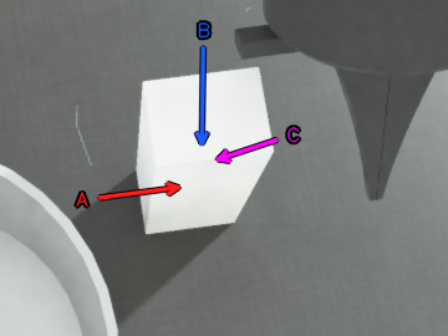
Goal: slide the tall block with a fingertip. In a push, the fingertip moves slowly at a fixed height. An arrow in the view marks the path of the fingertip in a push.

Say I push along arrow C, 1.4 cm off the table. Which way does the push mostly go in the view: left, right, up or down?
left

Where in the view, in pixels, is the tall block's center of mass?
(194, 161)

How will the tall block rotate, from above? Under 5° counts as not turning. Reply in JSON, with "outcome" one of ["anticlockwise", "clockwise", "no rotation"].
{"outcome": "anticlockwise"}
